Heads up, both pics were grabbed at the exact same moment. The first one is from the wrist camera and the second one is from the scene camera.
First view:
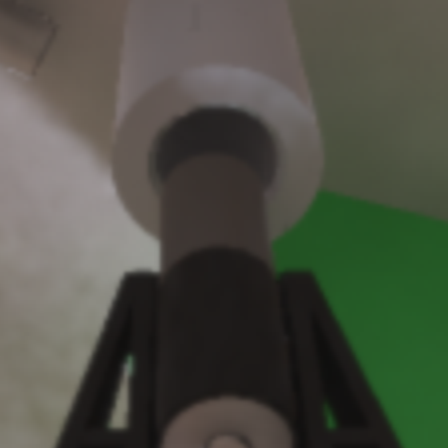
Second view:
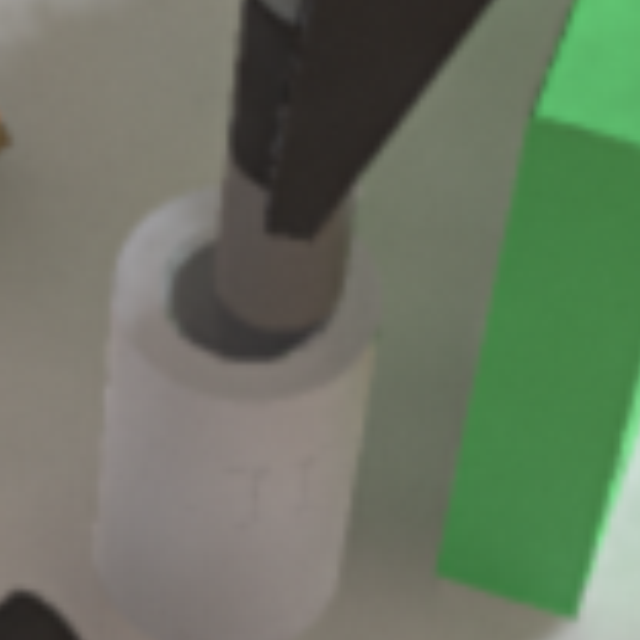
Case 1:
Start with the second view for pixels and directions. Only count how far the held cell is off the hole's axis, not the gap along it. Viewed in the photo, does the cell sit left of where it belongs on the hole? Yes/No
No
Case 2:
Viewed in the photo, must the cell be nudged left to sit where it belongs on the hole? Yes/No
Yes
